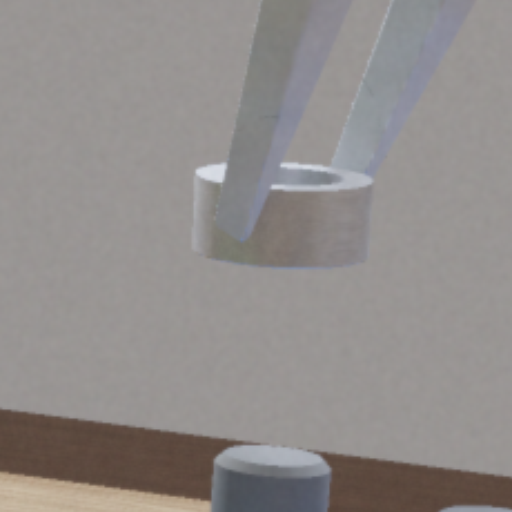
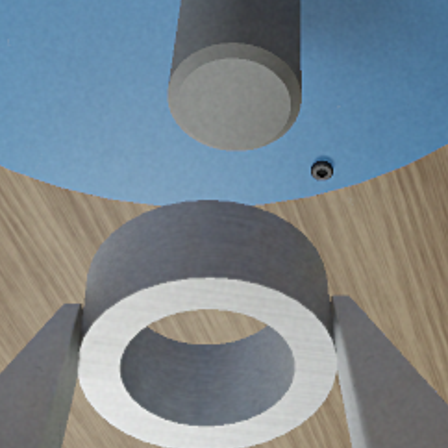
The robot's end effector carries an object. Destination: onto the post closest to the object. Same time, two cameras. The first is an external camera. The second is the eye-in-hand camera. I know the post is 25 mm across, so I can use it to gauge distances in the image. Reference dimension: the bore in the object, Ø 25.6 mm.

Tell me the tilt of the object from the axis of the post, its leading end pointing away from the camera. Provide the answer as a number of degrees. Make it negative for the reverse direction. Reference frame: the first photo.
3

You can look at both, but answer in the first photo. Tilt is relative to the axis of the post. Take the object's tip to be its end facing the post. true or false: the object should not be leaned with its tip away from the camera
true

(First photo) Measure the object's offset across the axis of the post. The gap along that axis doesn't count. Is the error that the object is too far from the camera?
Yes
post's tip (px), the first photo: (273, 455)
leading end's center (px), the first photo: (280, 252)
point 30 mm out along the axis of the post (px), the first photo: (285, 316)
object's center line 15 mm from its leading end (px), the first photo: (284, 182)
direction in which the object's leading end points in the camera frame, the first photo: [-0.05, 0.98, 0.17]
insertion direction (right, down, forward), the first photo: [-0.08, 0.99, 0.12]
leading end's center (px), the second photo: (207, 289)
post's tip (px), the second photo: (233, 105)
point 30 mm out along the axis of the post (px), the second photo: (226, 214)
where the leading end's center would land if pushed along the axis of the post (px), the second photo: (220, 122)
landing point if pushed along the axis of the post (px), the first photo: (264, 450)
